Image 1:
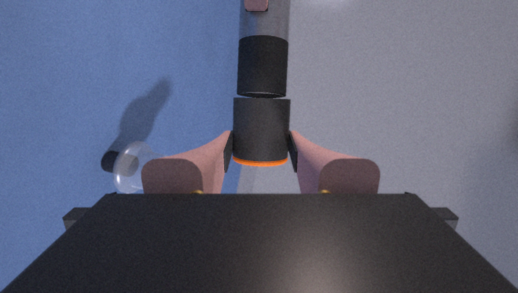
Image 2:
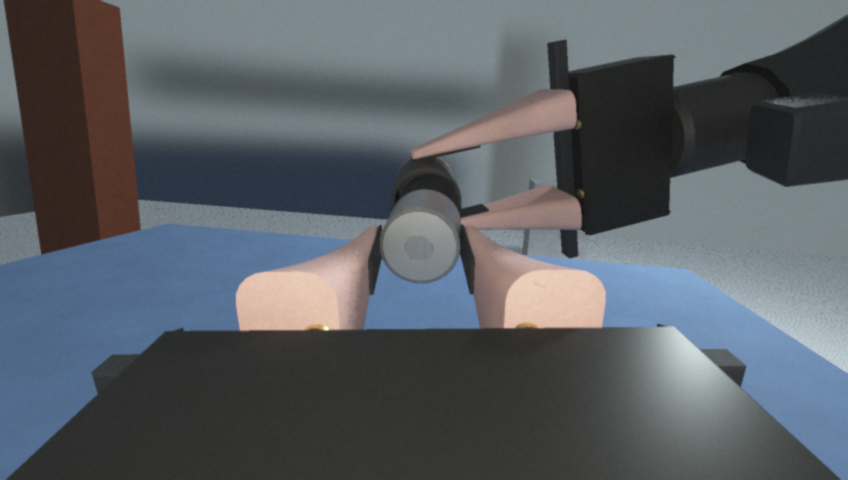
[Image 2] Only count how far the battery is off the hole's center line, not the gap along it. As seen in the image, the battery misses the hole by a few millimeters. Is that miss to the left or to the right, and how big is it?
To the right, 2 mm
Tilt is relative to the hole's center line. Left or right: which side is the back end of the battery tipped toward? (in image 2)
Left
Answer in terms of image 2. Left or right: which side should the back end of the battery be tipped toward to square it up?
Right
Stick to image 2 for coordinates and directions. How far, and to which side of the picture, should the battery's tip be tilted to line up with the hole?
6° to the left
